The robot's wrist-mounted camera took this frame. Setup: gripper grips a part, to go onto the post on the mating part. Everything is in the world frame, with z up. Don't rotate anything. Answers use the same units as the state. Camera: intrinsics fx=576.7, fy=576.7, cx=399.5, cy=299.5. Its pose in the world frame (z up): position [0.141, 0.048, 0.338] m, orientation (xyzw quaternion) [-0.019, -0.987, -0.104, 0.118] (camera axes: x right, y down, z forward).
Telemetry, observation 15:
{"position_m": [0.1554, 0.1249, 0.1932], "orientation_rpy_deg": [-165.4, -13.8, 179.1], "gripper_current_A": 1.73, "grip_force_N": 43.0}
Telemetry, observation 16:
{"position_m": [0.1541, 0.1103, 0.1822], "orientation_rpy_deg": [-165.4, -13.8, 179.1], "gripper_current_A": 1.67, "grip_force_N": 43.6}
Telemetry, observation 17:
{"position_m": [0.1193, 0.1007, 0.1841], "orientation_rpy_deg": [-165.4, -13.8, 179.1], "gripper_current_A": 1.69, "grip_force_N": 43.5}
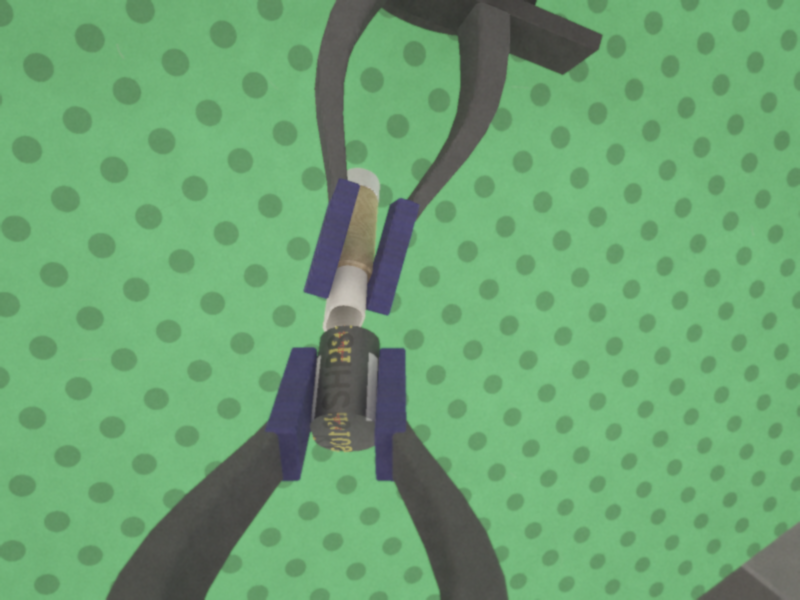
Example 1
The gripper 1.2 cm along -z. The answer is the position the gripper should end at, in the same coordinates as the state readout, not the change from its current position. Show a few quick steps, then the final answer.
Now at [0.1193, 0.1007, 0.1841]
Move by [0.0000, 0.0000, -0.0120]
x: 0.1193 + 0.0000 = 0.1193
y: 0.1007 + 0.0000 = 0.1007
z: 0.1841 - 0.0120 = 0.1721
Answer: [0.1193, 0.1007, 0.1721]
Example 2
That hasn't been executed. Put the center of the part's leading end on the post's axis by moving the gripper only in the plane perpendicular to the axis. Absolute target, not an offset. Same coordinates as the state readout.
[0.1220, 0.1033, 0.1816]
